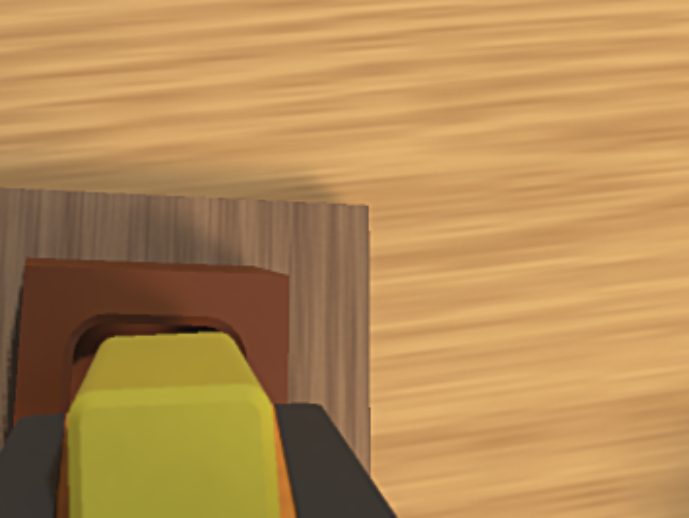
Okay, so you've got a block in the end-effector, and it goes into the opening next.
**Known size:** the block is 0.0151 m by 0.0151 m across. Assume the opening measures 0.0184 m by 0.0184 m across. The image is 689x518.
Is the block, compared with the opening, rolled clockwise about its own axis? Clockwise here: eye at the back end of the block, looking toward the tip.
no

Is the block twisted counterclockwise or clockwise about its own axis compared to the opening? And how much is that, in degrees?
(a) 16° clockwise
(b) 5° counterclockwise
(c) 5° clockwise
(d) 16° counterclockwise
b

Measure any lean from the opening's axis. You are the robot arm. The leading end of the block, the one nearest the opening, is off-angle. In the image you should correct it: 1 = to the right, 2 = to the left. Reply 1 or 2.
2

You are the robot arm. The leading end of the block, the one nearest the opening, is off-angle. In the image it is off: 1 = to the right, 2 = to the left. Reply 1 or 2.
1

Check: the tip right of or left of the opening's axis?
right

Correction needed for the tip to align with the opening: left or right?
left

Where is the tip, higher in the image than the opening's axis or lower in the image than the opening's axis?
higher

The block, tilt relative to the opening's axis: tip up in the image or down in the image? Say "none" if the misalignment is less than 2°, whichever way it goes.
none

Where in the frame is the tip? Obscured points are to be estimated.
(169, 407)

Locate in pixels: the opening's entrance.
(153, 413)

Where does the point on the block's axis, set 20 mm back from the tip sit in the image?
(172, 460)

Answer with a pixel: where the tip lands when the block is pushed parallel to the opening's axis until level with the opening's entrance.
(165, 400)

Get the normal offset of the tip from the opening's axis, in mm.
1.8
